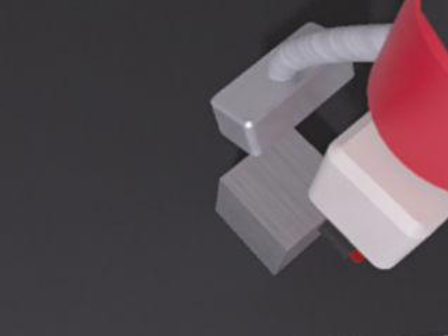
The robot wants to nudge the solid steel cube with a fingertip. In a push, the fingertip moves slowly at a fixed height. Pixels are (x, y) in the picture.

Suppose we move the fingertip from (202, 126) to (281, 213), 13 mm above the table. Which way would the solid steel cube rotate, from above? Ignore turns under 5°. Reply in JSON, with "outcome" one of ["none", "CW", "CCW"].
{"outcome": "none"}
